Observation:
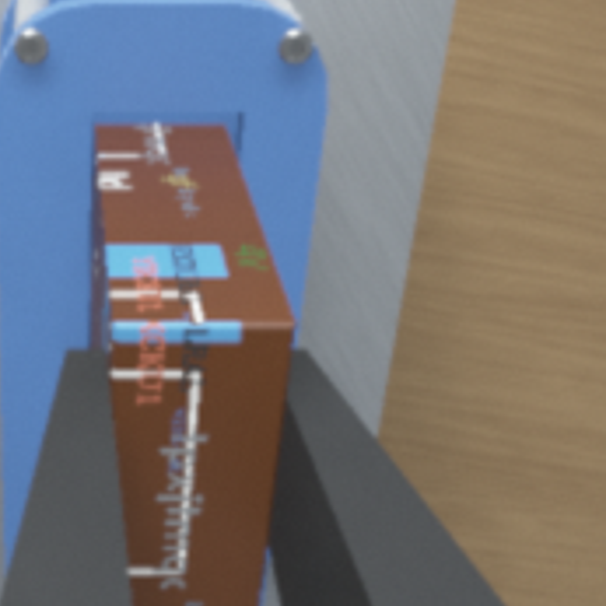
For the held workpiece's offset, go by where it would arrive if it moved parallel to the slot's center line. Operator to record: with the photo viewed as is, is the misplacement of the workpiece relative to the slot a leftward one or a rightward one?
Leftward
